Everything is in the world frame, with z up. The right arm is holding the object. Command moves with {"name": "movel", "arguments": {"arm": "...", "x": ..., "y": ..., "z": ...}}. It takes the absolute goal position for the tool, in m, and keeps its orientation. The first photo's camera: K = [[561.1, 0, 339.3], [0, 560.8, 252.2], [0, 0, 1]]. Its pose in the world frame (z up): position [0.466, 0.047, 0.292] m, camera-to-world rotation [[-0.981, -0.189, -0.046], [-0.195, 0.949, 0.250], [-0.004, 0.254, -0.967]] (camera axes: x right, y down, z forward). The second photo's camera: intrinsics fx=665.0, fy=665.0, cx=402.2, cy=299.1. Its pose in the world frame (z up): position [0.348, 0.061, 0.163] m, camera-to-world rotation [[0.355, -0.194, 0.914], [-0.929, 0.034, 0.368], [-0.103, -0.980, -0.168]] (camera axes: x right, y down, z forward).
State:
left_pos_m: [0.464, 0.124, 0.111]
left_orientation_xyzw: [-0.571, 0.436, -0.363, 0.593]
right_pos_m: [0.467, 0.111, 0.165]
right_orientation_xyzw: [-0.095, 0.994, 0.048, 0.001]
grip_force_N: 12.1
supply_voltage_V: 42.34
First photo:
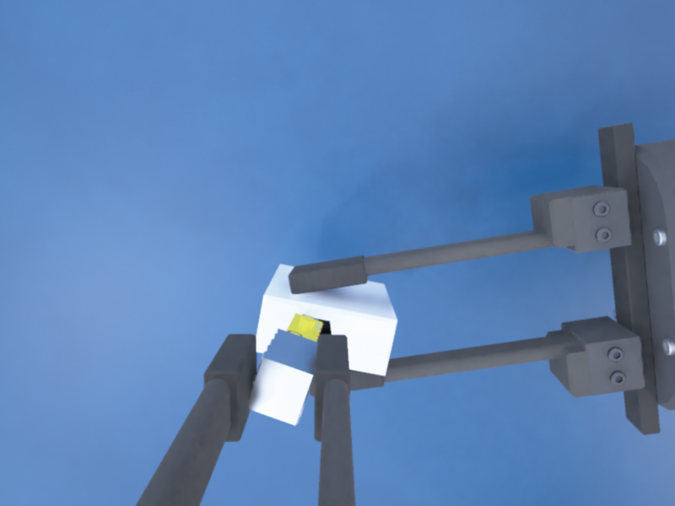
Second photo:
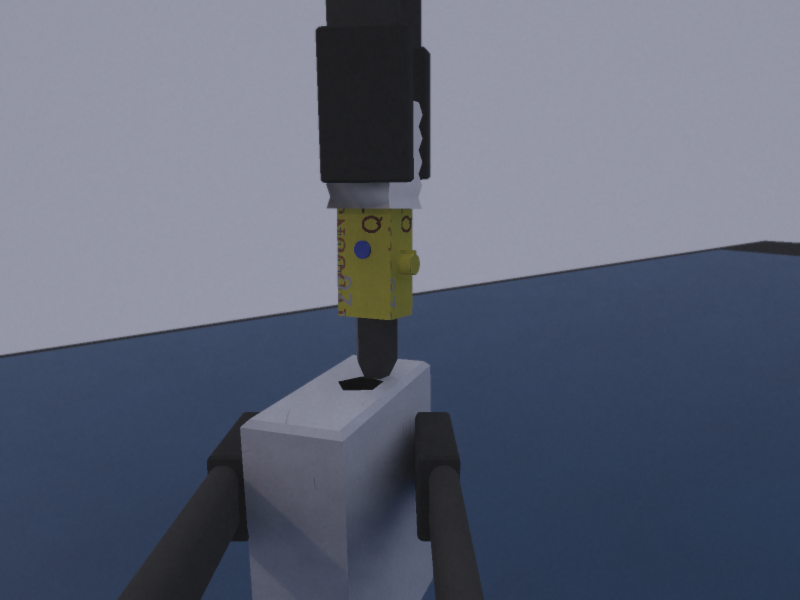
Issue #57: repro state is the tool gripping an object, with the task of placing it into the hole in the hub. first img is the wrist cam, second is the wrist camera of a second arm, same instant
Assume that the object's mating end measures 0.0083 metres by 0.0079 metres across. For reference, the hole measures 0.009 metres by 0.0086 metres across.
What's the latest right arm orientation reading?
[-0.095, 0.994, 0.048, 0.001]
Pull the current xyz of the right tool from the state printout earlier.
[0.467, 0.111, 0.165]
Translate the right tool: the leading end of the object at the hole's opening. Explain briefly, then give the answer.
Now at [0.467, 0.111, 0.165]
Move by [-0.004, 0.002, 0.000]
x: 0.467 - 0.004 = 0.463
y: 0.111 + 0.002 = 0.113
z: 0.165 + 0.000 = 0.165
Answer: {"name": "movel", "arguments": {"arm": "right", "x": 0.463, "y": 0.113, "z": 0.165}}
